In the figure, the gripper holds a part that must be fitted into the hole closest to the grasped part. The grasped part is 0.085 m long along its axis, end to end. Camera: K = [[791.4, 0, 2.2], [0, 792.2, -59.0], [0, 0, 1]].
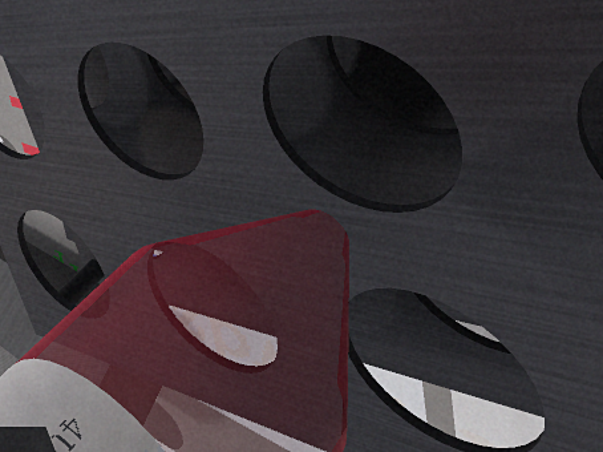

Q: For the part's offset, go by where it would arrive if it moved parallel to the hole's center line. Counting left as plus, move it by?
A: 5.1 mm
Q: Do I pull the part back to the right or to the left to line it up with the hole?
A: left
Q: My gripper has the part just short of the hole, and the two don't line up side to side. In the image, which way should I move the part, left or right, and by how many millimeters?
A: Left, 5.1 mm
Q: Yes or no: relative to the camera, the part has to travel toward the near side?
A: Yes
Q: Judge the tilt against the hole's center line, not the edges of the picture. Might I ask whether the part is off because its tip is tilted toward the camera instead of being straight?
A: No
